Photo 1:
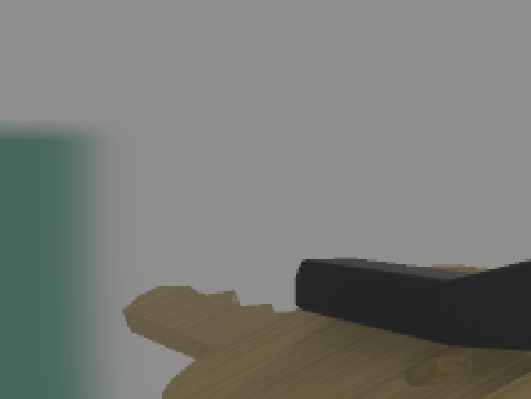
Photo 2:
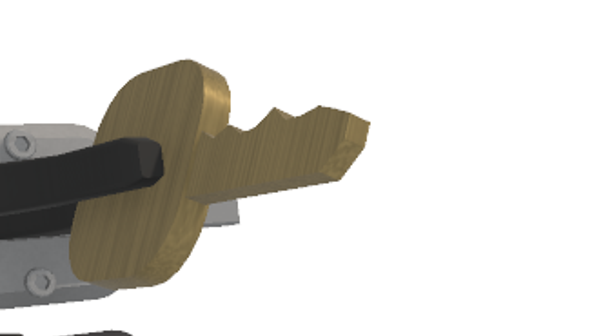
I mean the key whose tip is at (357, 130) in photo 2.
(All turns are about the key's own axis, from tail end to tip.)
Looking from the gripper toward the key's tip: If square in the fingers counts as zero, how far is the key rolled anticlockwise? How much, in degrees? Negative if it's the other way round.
22.8
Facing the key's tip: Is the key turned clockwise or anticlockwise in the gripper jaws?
Clockwise
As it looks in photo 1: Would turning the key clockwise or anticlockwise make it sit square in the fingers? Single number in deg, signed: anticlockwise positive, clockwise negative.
-22.8
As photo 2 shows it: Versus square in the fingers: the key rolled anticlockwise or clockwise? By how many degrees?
22.8° clockwise
